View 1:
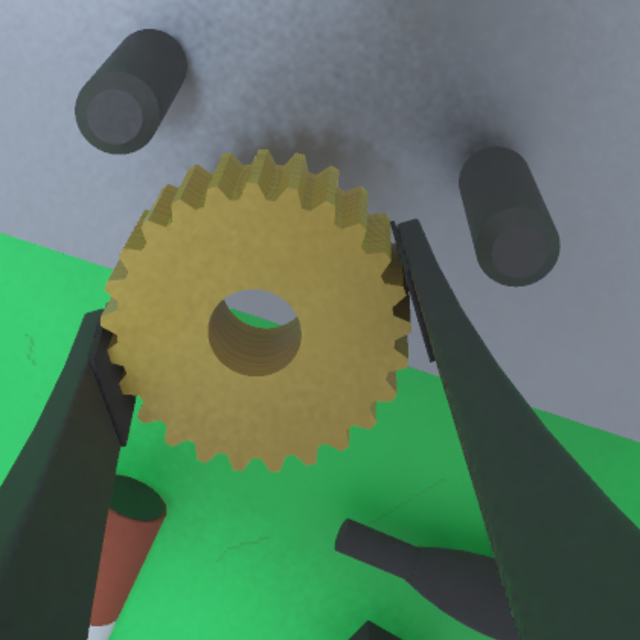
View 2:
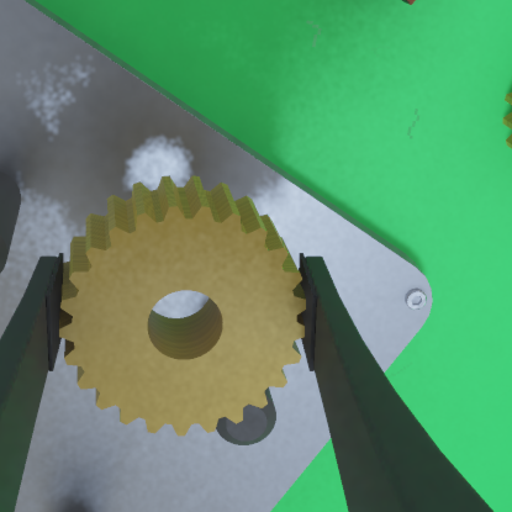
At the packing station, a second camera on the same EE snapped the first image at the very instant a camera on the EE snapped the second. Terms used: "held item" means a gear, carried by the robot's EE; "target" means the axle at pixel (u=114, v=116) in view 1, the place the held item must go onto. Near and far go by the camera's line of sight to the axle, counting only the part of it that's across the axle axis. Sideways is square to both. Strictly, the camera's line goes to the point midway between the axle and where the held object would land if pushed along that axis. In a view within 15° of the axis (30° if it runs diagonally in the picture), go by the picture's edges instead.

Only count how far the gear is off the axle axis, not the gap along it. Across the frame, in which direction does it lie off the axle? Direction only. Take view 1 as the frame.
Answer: right
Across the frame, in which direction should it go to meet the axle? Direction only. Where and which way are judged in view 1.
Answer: left
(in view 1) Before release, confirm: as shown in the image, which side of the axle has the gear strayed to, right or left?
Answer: Right
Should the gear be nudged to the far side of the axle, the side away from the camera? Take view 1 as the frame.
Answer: No
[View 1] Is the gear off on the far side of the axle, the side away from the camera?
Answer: Yes
